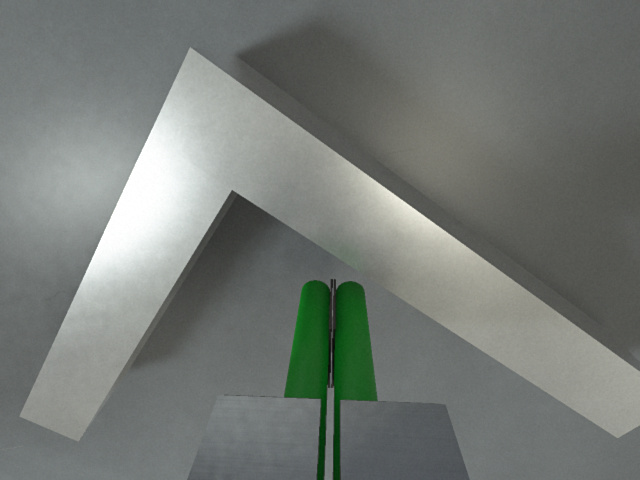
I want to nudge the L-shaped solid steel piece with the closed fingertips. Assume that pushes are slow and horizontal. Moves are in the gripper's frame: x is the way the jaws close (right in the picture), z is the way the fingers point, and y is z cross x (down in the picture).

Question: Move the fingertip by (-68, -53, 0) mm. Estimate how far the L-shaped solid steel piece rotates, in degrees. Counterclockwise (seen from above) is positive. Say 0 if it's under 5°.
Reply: 0
